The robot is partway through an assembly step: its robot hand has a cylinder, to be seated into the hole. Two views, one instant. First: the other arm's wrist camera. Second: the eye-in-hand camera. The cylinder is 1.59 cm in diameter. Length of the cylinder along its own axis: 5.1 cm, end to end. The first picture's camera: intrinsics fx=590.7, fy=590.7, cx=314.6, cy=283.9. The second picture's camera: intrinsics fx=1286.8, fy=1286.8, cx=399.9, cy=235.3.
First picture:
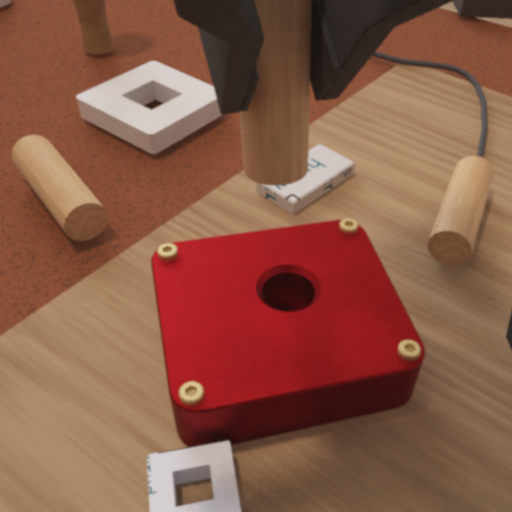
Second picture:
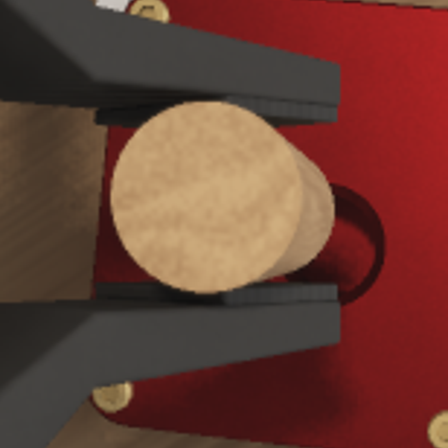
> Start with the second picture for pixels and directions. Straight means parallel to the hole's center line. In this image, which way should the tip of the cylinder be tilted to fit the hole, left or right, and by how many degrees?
Right, 6 degrees
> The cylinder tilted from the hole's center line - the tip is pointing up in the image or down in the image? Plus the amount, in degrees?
0 degrees
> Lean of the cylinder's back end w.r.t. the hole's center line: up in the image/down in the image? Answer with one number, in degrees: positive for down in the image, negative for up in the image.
0
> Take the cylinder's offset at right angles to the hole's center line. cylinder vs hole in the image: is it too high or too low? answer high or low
high
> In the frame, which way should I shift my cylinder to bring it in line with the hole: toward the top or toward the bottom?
bottom
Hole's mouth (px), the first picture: [288, 287]
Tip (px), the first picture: [276, 168]
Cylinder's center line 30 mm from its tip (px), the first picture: [273, 44]
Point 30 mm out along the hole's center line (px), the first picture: [292, 209]
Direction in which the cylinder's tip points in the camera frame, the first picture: [-0.02, 0.76, 0.65]
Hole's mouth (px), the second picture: [323, 246]
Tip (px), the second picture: [269, 210]
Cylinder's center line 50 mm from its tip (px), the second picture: [208, 197]
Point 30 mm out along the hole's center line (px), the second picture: [286, 247]
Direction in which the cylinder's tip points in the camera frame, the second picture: [0.00, 0.00, 1.00]
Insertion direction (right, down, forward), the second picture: [0.10, 0.00, 0.99]
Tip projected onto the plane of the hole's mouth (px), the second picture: [325, 216]
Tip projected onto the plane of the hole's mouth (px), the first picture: [273, 289]
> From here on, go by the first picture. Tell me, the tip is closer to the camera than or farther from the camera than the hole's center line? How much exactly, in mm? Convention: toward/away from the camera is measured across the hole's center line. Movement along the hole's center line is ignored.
Closer, 1.2 mm
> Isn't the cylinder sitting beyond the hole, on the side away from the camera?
No
